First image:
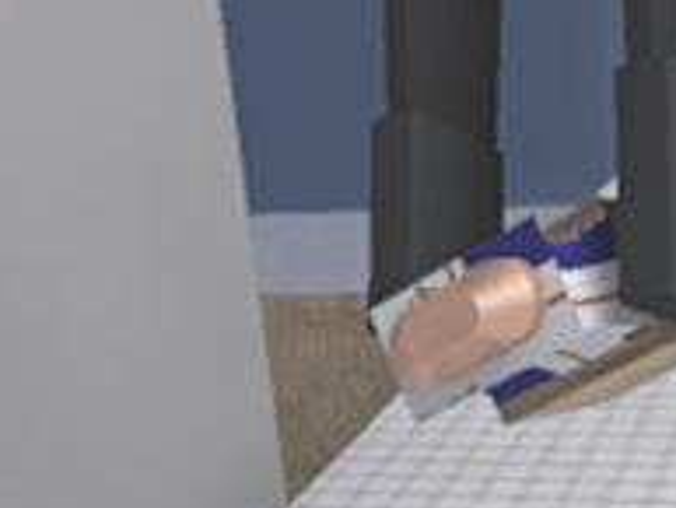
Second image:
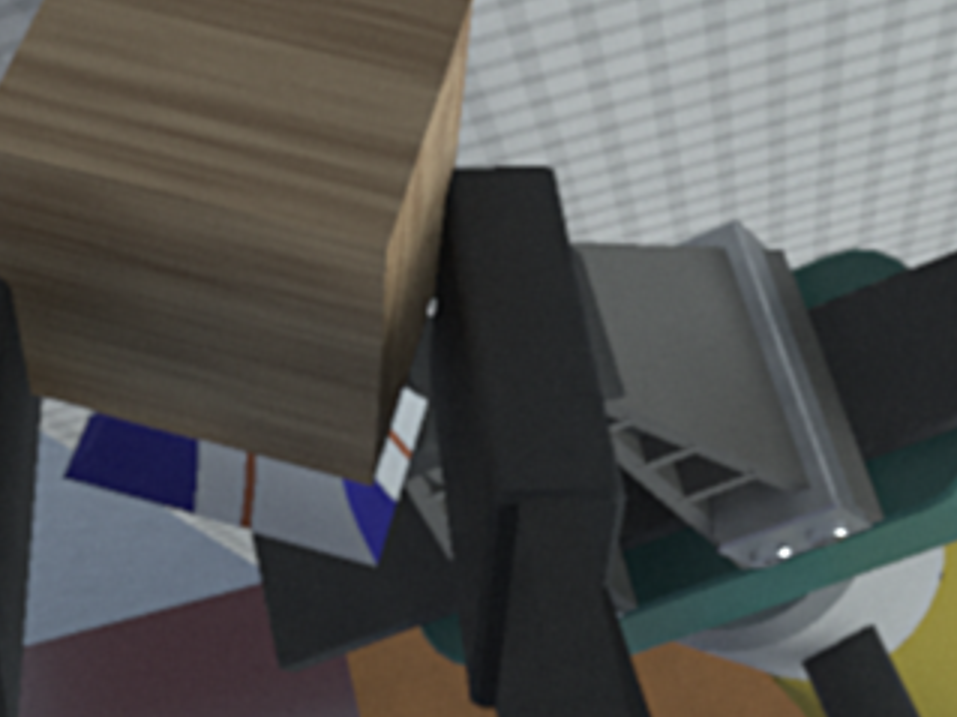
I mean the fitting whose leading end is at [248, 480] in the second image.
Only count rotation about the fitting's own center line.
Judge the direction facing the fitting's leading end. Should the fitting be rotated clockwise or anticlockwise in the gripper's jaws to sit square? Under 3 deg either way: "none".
clockwise
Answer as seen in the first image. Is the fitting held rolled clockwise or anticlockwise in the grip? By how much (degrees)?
anticlockwise, 19 deg
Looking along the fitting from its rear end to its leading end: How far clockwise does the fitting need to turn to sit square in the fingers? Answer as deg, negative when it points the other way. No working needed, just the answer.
-19
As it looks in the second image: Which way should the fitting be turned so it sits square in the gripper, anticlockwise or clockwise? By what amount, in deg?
anticlockwise, 19 deg
